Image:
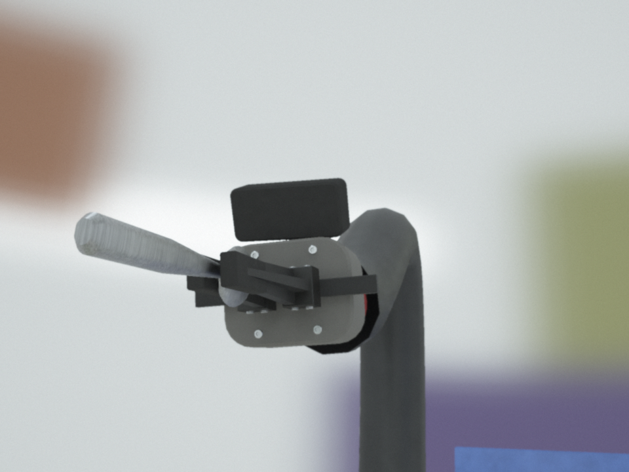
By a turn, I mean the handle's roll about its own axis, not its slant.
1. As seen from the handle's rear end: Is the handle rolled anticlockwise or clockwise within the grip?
Anticlockwise
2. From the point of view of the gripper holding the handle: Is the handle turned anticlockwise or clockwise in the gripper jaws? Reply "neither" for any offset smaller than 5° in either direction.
Anticlockwise
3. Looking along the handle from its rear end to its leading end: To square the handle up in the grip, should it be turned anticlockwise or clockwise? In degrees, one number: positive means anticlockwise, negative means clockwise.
-12
